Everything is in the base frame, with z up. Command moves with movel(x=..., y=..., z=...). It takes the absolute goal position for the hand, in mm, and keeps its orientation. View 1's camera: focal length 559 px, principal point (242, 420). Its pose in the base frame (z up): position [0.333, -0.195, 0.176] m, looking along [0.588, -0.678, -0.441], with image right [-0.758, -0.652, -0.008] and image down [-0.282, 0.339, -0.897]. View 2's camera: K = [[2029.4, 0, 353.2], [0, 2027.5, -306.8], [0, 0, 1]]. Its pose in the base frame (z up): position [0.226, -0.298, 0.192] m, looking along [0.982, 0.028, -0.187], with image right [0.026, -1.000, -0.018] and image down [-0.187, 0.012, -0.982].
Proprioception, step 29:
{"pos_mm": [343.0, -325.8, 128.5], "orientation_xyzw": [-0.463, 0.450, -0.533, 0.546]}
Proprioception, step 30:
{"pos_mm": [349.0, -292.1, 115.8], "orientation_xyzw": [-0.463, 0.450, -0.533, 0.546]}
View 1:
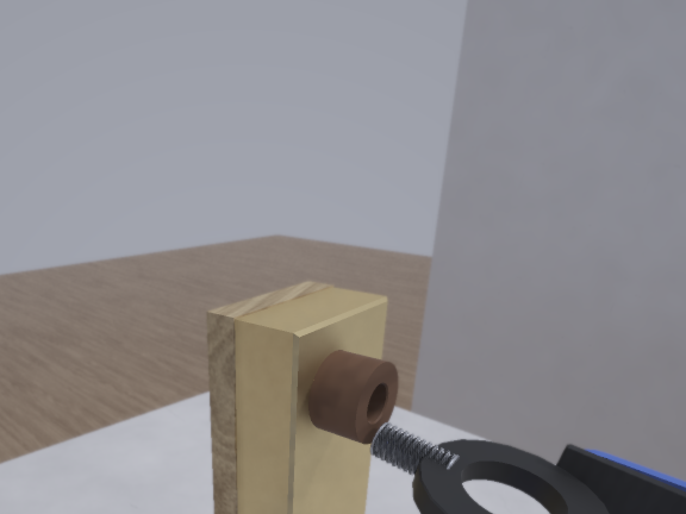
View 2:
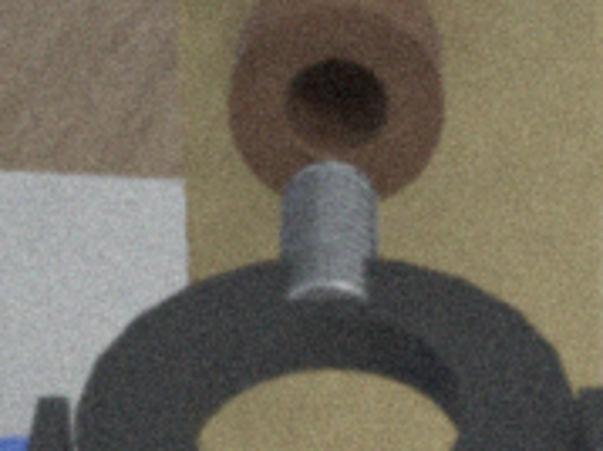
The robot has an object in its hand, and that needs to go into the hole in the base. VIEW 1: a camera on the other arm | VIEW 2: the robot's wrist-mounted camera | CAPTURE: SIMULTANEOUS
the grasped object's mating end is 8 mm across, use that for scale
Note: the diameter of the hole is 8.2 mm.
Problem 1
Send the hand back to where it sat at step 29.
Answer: movel(x=343.0, y=-325.8, z=128.5)
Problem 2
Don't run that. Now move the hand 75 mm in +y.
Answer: movel(x=349.0, y=-217.1, z=115.8)
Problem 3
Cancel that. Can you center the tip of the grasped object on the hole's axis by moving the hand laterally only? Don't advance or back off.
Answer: movel(x=349.0, y=-292.7, z=123.2)
